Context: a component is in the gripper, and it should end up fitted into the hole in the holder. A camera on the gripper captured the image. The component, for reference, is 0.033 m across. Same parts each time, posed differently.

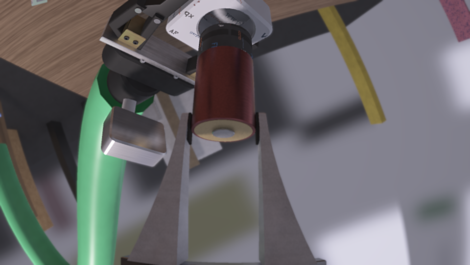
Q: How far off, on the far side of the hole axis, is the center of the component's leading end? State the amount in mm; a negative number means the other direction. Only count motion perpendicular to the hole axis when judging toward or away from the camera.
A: 3

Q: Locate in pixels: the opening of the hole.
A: (225, 30)

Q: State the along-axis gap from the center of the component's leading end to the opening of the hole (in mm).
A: 7 mm

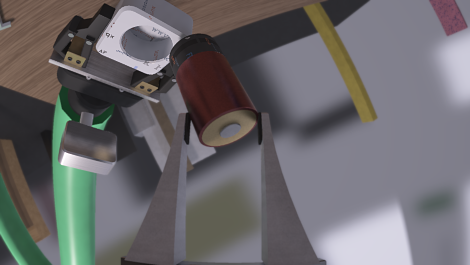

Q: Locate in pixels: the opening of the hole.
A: (146, 45)

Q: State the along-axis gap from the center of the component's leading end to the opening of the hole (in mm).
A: 7 mm

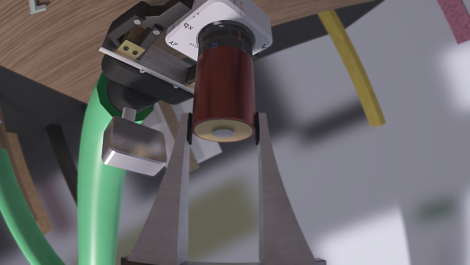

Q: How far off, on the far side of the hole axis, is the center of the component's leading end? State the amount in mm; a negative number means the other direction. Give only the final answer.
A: 0

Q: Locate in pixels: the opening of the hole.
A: (225, 41)

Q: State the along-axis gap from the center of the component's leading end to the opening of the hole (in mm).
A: 0 mm

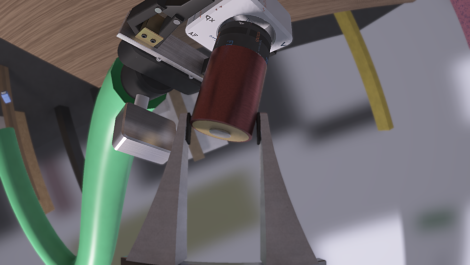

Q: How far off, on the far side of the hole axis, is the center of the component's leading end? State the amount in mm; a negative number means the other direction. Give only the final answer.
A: -3

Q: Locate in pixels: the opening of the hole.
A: (245, 36)

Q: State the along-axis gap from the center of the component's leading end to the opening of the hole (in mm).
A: 4 mm

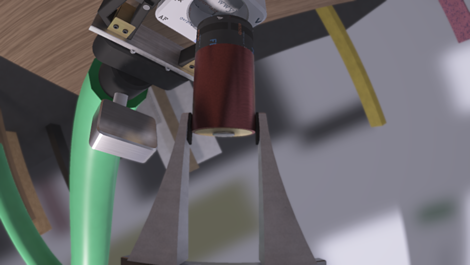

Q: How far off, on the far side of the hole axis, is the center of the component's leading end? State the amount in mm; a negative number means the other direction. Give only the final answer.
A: 3

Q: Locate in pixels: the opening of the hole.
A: (217, 15)

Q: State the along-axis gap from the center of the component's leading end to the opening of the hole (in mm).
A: 10 mm

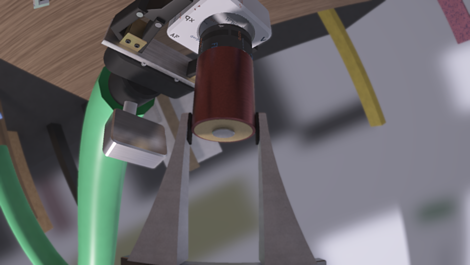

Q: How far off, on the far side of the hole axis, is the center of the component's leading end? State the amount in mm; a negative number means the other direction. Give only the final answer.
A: 0

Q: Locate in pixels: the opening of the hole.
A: (225, 34)

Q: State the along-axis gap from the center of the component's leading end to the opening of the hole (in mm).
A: 7 mm

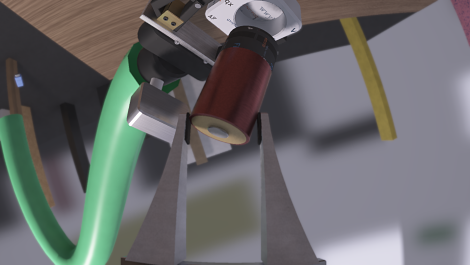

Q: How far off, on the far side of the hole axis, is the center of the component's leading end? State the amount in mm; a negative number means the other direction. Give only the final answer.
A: -3

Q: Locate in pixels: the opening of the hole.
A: (260, 21)

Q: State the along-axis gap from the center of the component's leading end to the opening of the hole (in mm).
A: 26 mm

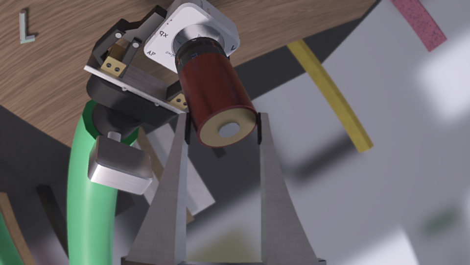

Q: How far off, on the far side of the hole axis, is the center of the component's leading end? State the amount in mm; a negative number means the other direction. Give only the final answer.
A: 0

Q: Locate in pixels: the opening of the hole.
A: (197, 46)

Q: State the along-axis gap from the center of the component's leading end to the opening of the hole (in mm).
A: 13 mm
